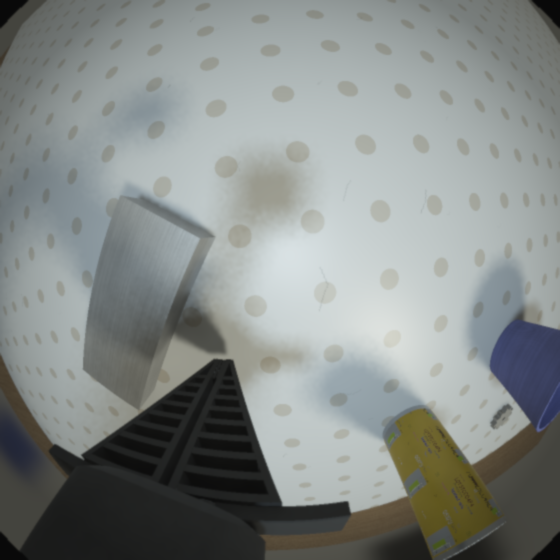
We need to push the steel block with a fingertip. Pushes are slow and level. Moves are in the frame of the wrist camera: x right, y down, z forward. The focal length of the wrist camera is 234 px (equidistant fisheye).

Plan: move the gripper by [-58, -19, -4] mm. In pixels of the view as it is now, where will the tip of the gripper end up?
[140, 332]

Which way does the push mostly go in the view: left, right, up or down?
left

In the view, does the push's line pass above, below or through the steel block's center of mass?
Below it

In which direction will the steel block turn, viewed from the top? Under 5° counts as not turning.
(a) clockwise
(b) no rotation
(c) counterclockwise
a
